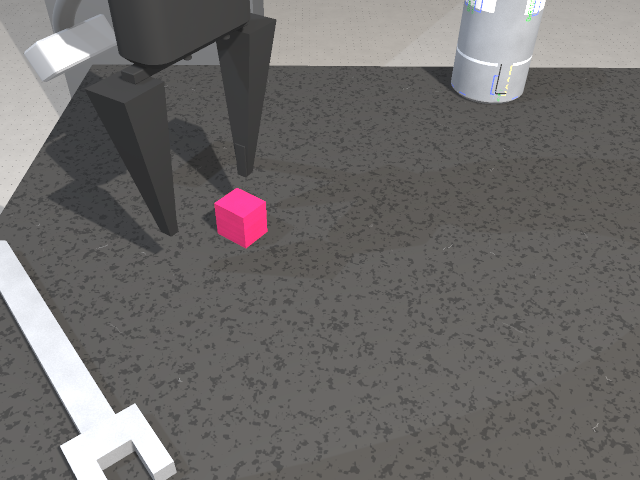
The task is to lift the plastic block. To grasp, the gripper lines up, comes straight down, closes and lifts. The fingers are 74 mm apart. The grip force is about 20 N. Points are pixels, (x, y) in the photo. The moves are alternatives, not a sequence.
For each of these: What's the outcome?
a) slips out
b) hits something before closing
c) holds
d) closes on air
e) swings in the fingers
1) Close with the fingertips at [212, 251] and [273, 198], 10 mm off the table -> c
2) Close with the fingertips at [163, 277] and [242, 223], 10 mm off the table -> b
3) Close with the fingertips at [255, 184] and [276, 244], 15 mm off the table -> a
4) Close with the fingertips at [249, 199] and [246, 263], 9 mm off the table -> c
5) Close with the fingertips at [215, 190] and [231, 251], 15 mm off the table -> a
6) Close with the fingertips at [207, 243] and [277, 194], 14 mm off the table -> c
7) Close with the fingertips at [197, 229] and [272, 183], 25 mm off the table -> c
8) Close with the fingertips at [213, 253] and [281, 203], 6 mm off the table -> c
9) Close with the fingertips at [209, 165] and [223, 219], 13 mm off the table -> b
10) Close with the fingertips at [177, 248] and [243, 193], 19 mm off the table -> a
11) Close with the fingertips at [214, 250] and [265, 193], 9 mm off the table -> c
